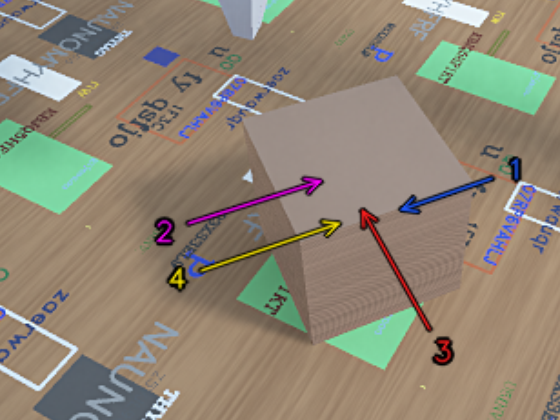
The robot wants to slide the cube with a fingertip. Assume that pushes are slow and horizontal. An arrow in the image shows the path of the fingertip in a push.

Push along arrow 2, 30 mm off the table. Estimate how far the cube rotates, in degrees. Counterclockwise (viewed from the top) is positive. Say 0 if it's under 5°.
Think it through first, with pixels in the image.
The push goes from (188, 223) to (320, 181).
In the image, it goes mostly right.
The center of mass is at (355, 207).
The push's line passes above the center of mass.
Pushing right, above the center of mass, turns it clockwise.
Answer: -39
